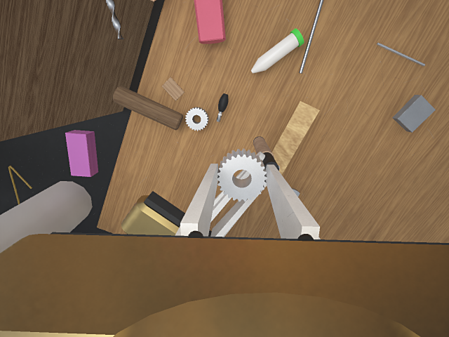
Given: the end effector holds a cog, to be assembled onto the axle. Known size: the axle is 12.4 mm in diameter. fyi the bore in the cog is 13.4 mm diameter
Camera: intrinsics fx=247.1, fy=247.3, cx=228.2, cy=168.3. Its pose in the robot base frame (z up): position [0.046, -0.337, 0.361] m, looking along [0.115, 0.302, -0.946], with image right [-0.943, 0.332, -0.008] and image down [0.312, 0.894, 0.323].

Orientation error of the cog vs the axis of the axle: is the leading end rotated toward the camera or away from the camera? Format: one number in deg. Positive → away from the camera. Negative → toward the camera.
-1

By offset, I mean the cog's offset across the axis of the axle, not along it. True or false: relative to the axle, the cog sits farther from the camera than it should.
False

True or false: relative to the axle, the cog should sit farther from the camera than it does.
True

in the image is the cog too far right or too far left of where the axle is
too far left

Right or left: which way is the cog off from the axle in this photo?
It's off to the left.

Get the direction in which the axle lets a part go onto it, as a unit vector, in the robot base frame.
[-0.01, 0.03, -1.00]

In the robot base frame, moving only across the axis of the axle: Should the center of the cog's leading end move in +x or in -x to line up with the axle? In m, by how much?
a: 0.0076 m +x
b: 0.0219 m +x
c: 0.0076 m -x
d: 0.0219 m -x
d

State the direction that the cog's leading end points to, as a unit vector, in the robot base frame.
[-0.02, 0.01, -1.00]

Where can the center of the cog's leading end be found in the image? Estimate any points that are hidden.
(241, 170)

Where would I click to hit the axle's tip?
(271, 169)

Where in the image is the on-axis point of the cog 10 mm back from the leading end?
(241, 175)

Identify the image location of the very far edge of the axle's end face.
(273, 176)

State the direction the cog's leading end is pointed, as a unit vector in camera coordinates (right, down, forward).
[0.03, -0.32, 0.95]

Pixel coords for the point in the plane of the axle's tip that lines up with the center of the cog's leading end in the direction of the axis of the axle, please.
(241, 166)
